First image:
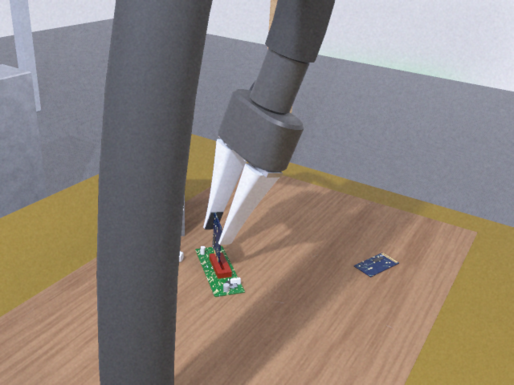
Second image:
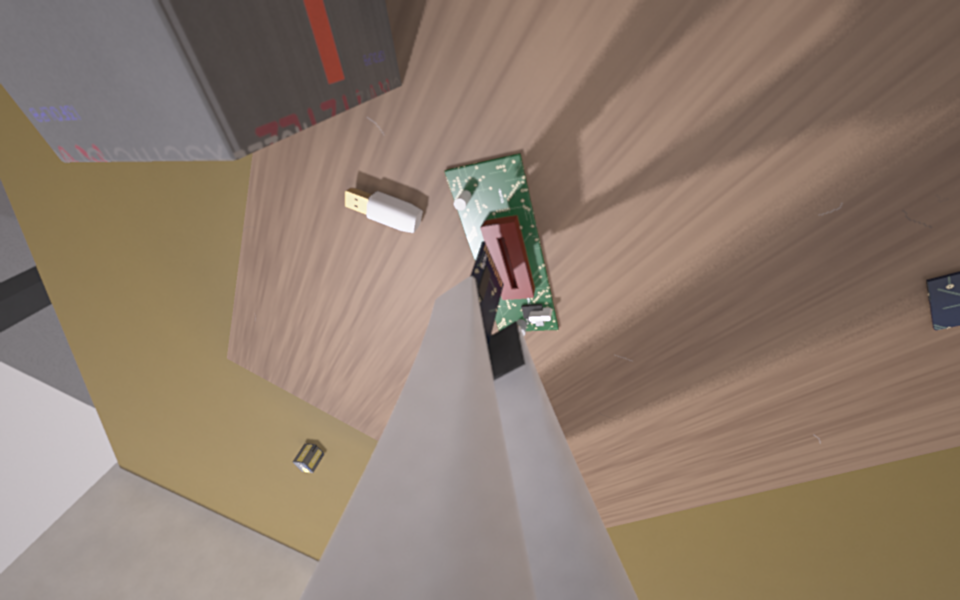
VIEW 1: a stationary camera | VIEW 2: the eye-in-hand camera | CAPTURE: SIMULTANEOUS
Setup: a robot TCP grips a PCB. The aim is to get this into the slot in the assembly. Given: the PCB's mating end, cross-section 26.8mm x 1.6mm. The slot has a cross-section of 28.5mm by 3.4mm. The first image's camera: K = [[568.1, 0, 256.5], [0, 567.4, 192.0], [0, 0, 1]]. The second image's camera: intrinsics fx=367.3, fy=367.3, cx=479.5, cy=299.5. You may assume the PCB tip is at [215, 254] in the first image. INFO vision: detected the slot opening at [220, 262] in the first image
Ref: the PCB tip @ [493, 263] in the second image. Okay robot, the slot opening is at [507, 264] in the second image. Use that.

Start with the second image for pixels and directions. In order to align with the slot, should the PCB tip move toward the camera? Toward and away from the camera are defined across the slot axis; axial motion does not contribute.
No
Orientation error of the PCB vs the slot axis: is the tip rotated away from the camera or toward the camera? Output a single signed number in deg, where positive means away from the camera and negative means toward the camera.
-9.1
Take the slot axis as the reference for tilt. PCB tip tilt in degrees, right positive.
-4.3
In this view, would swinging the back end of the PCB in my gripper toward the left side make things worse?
No
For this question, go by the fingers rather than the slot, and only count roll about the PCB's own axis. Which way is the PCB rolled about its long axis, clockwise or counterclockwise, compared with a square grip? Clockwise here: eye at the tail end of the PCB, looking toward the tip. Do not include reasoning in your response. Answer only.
Clockwise
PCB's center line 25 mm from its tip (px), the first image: [217, 238]
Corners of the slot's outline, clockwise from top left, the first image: [215, 256], [218, 255], [224, 269], [222, 269]
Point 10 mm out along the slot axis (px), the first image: [220, 255]
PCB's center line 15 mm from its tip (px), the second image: [486, 287]
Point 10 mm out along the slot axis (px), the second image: [503, 276]
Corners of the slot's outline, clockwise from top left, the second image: [496, 238], [503, 237], [518, 288], [511, 289]
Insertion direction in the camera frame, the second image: [0.25, -0.62, 0.74]
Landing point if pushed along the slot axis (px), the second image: [497, 254]
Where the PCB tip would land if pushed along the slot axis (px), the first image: [215, 260]
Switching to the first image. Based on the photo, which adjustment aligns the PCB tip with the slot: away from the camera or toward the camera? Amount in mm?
4.5 mm toward
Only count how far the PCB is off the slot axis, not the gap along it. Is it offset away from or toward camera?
Away
